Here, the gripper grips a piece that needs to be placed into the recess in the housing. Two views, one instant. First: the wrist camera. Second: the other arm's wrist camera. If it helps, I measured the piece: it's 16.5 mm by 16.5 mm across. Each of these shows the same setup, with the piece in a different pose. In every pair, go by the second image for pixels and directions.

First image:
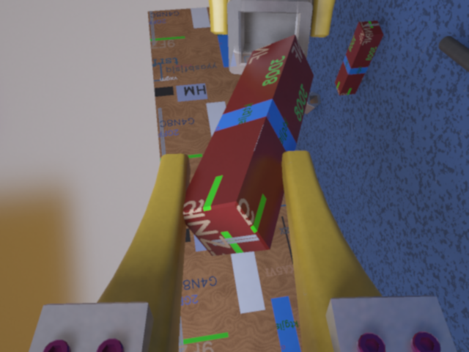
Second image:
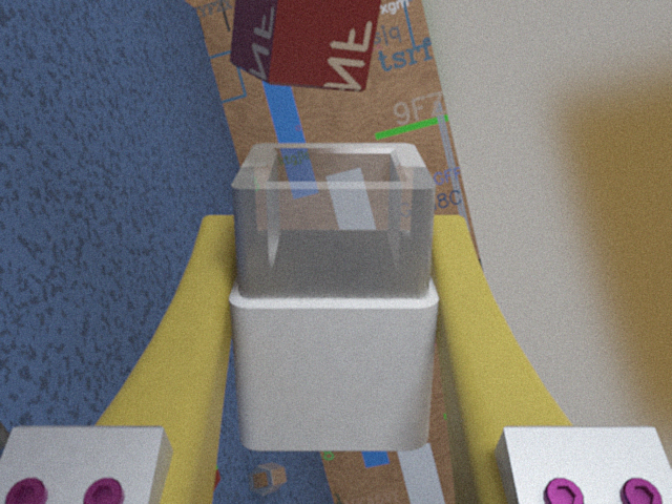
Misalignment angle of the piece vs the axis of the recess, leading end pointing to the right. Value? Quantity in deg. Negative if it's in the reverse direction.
-9.2

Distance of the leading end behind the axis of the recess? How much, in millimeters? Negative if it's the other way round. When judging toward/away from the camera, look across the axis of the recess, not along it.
1.0

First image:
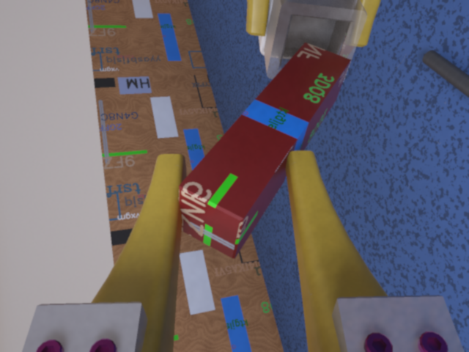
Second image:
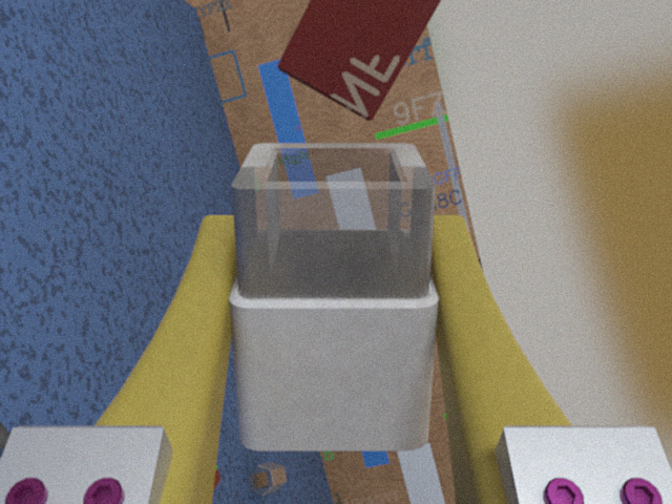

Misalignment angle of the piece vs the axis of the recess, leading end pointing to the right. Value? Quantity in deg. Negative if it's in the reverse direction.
-29.2

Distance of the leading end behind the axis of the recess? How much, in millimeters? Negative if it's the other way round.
2.5

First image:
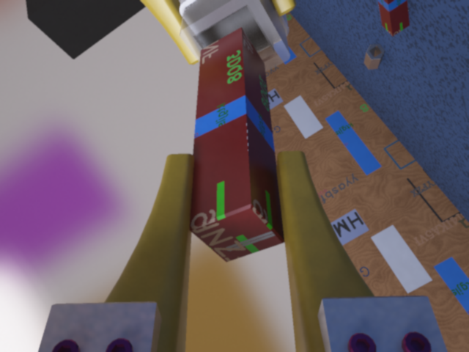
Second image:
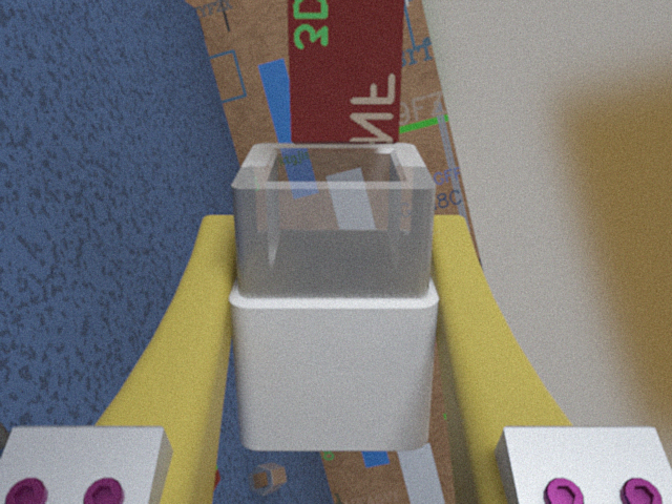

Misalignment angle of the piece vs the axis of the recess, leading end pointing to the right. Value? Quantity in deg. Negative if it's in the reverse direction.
0.0

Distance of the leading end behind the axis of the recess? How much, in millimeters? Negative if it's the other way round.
0.5

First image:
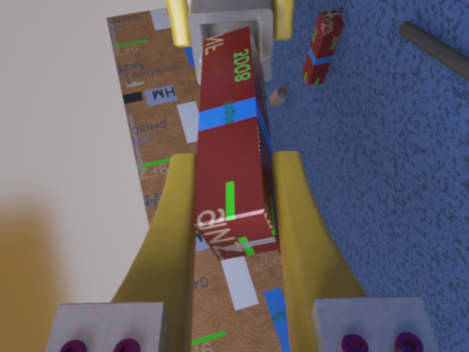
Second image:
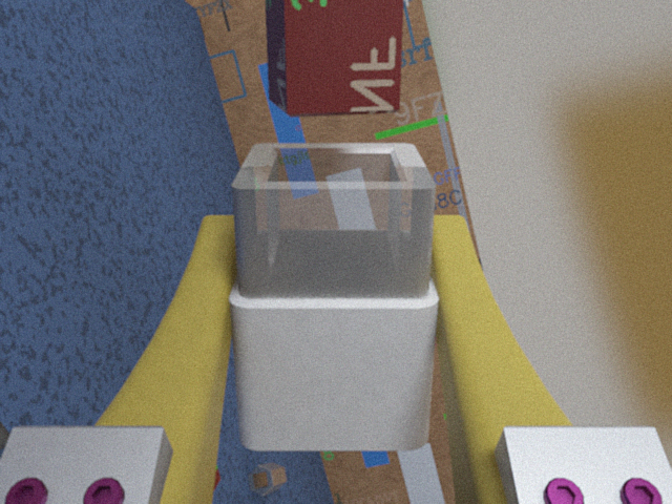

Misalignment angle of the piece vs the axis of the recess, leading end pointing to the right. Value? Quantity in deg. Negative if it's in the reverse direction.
0.1

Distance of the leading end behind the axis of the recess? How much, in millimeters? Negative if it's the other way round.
-4.8
